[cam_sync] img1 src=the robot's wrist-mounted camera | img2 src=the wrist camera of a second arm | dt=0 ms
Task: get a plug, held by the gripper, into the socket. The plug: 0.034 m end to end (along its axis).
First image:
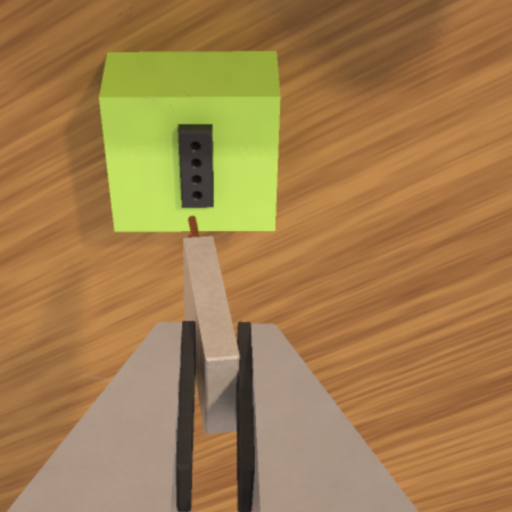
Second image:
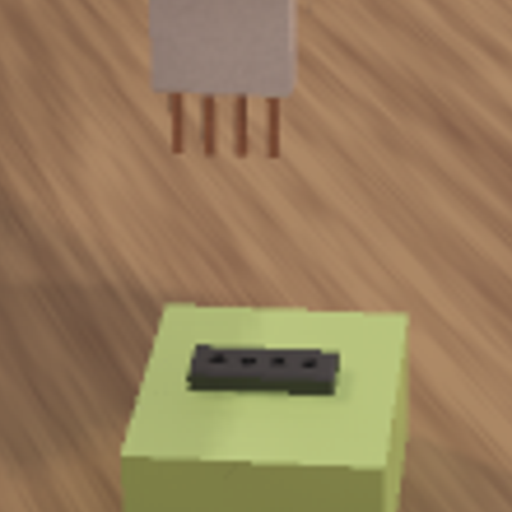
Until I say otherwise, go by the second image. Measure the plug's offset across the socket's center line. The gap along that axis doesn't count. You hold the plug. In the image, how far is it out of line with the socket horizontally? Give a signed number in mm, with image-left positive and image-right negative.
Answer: +3 mm
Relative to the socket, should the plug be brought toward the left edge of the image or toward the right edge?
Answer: It should be brought toward the right edge.
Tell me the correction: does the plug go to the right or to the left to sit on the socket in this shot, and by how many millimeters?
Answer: To the right, 3 millimeters
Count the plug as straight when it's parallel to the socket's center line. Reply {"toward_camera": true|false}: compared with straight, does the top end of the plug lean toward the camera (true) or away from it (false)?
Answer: {"toward_camera": false}
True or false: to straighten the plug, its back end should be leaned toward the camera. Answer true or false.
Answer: true
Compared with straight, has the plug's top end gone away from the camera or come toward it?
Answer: Away
